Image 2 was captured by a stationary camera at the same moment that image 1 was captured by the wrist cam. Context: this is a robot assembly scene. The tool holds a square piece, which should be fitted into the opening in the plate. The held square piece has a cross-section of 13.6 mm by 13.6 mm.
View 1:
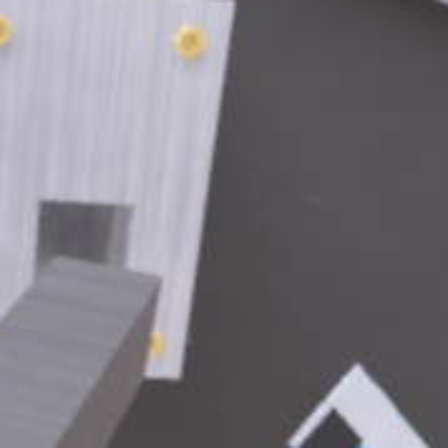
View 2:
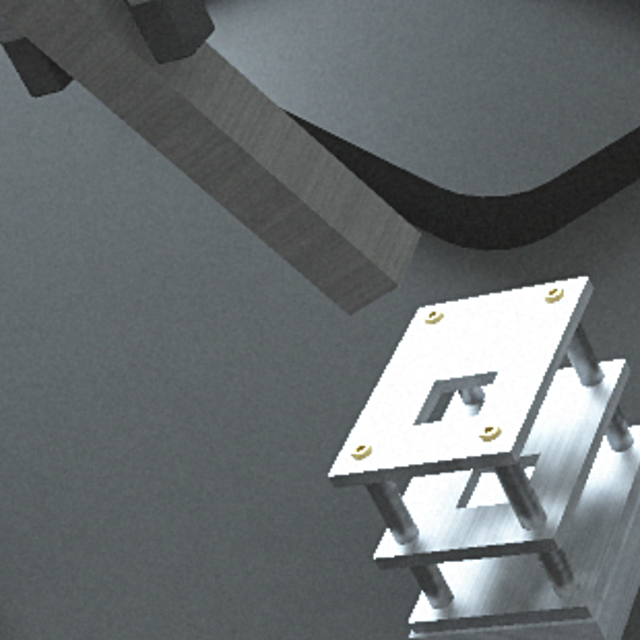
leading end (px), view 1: (101, 317)
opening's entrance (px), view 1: (82, 250)
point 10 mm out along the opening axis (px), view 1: (88, 265)
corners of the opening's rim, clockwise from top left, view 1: (39, 199), (134, 204), (122, 299), (31, 294)
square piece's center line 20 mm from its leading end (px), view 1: (58, 378)
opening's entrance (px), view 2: (455, 397)
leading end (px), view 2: (385, 275)
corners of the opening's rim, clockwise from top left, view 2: (435, 380), (500, 369), (477, 416), (411, 426)
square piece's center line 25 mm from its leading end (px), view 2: (282, 185)
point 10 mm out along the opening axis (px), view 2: (434, 355)
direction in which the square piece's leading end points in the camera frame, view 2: [0.72, 0.61, 0.33]
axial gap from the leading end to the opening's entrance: 3.0 cm
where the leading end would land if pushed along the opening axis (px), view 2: (451, 405)
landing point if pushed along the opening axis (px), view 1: (79, 265)
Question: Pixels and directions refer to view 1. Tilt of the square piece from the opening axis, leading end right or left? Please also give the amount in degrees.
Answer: 20° right
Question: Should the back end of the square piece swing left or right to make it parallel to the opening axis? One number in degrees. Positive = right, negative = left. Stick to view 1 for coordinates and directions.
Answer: 20
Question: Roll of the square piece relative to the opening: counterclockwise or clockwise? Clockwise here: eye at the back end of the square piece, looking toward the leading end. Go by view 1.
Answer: clockwise
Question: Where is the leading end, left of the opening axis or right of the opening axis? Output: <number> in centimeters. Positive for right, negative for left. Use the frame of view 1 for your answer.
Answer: 0.0
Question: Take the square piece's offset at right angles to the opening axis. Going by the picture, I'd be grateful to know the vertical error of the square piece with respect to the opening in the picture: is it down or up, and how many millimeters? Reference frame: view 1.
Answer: Down, 2 mm
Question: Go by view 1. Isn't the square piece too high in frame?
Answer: No
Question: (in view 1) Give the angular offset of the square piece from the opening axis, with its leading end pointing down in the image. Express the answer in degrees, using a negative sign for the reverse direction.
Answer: -6
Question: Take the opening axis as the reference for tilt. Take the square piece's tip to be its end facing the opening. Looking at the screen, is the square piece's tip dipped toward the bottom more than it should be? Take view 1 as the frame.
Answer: No
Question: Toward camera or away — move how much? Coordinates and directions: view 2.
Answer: 2 mm away from the camera.
